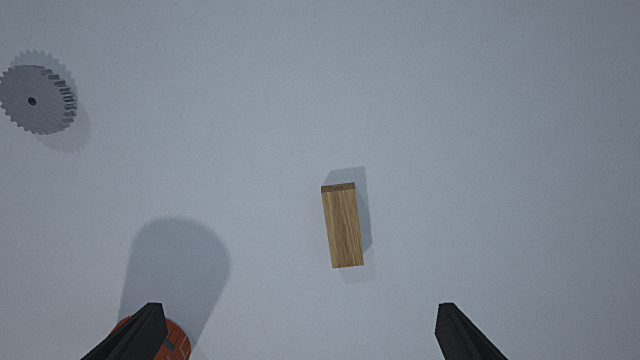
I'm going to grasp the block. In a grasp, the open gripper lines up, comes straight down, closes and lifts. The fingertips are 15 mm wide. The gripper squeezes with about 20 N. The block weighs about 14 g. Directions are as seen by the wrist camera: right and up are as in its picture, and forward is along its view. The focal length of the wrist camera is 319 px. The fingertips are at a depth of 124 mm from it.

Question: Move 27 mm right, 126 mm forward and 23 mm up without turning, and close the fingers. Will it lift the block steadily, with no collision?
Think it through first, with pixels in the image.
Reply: Open fingertips: (278, 219) and (412, 218)
Their height above the table: 8 mm
Way in: clear.
The fingers overlap it by 6 mm from their tips.
Width at the pads: 26 mm
Once gripped, the pads press on it head-on.
Weight: about 14 g
Center of mass: (343, 226), 7 mm horizontally from the middle of where it's gripped
The pads can hold that.
Answer: Yes
